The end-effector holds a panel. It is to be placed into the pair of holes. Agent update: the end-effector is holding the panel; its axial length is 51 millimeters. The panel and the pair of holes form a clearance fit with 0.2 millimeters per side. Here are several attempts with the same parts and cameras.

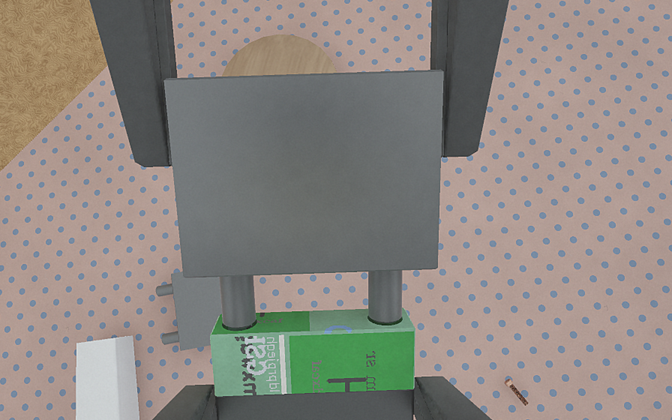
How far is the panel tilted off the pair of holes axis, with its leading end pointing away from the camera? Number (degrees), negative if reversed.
0
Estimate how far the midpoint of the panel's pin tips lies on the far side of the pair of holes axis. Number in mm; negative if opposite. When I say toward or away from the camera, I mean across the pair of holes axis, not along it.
0.0
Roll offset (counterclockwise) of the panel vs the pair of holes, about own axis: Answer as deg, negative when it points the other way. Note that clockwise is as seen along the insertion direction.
0
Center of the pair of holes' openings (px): [312, 320]
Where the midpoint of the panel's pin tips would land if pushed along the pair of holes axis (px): [312, 320]
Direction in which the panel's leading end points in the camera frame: [0.03, 0.98, 0.22]

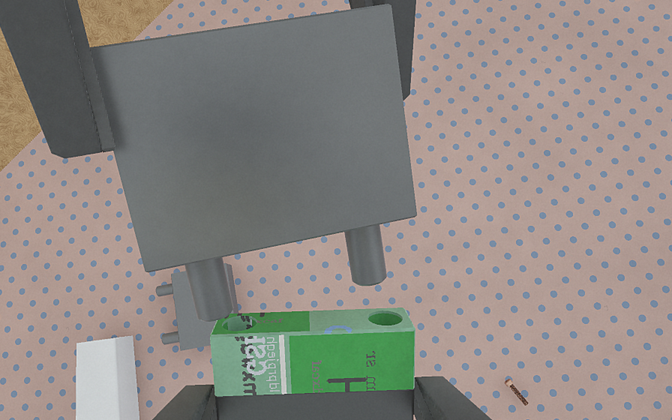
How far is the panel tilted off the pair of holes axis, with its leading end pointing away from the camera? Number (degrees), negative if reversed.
0
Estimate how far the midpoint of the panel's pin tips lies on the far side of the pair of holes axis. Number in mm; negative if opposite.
-5.8
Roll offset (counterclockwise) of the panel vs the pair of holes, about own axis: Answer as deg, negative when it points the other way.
8
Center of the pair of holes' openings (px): [312, 320]
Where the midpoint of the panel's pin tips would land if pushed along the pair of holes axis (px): [296, 333]
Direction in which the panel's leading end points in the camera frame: [0.17, 0.96, 0.21]
